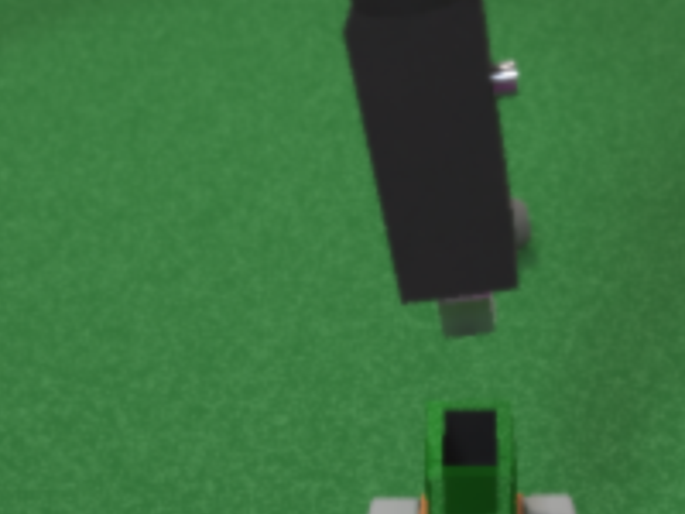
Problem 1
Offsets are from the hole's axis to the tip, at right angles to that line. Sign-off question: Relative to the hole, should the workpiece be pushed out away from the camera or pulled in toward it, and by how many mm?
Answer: In toward the camera, 11.1 mm

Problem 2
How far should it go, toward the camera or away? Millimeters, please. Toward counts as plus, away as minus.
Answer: +11.1 mm

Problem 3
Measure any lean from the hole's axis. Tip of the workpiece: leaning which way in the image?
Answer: Right

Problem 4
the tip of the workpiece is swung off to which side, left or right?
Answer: right

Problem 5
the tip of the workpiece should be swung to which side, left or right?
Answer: left

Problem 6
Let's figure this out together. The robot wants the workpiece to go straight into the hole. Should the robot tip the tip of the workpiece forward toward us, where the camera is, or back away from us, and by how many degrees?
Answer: Forward toward us, 2 degrees.

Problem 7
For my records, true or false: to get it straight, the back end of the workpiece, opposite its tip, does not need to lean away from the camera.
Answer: False
